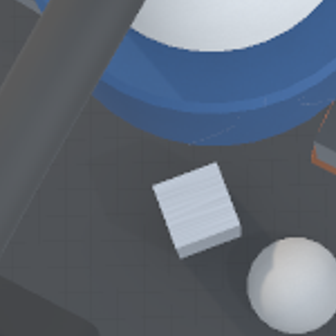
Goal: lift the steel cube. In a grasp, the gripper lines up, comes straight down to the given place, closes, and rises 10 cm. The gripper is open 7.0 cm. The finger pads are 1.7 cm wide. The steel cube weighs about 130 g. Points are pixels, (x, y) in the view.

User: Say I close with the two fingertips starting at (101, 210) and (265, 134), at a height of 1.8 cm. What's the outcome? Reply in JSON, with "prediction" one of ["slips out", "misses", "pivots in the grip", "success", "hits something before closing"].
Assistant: {"prediction": "success"}
